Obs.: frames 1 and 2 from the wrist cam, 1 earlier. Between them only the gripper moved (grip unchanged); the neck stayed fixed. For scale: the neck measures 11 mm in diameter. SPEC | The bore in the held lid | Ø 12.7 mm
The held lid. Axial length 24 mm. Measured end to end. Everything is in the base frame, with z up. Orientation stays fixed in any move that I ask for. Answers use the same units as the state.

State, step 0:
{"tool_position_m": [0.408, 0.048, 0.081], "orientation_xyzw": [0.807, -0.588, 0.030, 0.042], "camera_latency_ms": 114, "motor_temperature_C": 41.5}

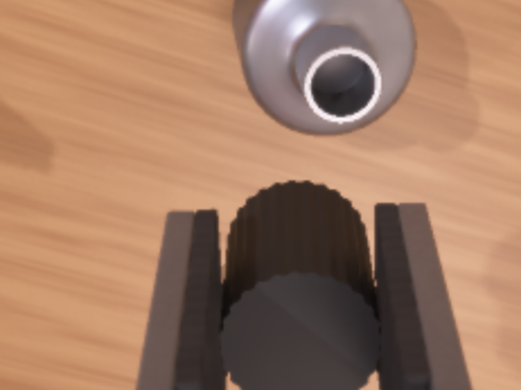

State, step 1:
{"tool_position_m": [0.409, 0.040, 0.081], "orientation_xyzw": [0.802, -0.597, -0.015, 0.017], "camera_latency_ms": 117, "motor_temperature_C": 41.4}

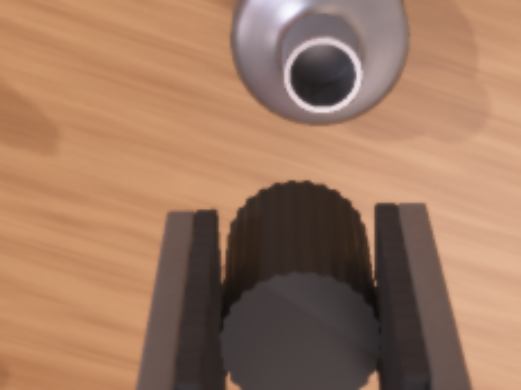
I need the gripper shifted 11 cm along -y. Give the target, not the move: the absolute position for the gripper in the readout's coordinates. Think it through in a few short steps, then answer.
Now at [0.409, 0.040, 0.081]
Move by [0.000, -0.110, 0.000]
x: 0.409 + 0.000 = 0.409
y: 0.040 - 0.110 = -0.070
z: 0.081 + 0.000 = 0.081
Final answer: [0.409, -0.070, 0.081]
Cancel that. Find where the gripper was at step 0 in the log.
[0.408, 0.048, 0.081]
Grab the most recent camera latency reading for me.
117 ms
